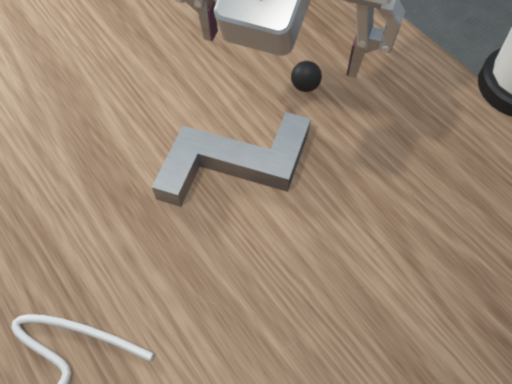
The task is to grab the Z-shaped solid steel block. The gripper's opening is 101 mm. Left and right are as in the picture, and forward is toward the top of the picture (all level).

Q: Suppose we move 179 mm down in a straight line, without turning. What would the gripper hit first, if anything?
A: The Z-shaped solid steel block
